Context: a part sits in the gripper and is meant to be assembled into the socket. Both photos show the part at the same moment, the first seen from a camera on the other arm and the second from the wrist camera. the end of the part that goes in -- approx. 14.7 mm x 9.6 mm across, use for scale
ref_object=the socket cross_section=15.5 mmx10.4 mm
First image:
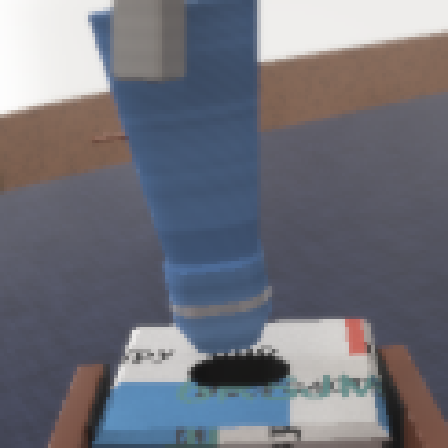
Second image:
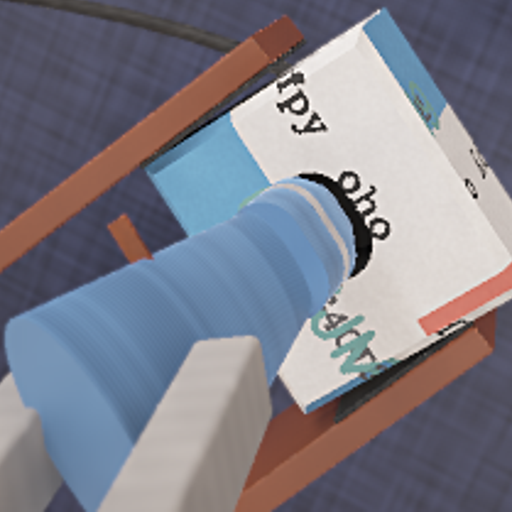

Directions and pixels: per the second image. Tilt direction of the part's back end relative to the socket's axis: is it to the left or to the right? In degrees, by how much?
5° left
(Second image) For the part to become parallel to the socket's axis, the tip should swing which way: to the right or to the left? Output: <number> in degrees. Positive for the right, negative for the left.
-5
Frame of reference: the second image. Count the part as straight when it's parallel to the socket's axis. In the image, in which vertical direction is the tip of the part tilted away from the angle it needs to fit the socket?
Down
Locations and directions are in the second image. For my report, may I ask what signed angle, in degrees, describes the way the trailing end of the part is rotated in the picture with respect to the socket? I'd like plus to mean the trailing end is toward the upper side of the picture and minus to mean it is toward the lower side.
+2°
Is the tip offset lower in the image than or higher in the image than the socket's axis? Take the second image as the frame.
Higher
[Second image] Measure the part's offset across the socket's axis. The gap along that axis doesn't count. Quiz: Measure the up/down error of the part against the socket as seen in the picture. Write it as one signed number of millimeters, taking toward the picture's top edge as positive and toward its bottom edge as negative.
+2.6 mm
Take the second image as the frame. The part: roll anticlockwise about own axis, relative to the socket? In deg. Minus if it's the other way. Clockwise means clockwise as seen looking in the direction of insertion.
+2
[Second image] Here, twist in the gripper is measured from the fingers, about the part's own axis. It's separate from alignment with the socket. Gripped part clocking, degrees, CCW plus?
+27°
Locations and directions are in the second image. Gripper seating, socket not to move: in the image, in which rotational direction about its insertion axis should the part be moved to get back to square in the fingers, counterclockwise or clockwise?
Clockwise
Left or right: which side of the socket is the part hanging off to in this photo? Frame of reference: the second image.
right
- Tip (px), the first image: [227, 341]
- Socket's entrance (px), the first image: [239, 370]
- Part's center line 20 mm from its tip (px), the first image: [206, 218]
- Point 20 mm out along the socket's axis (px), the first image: [230, 245]
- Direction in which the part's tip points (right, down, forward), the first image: [0.13, 0.92, 0.36]
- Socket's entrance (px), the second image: [323, 226]
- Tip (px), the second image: [321, 220]
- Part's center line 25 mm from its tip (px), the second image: [233, 303]
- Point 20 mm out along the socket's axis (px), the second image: [275, 295]
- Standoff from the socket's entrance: 4.0 mm
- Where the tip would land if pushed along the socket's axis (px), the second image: [329, 208]
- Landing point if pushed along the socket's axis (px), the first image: [229, 364]
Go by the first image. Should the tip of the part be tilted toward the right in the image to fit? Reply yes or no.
no
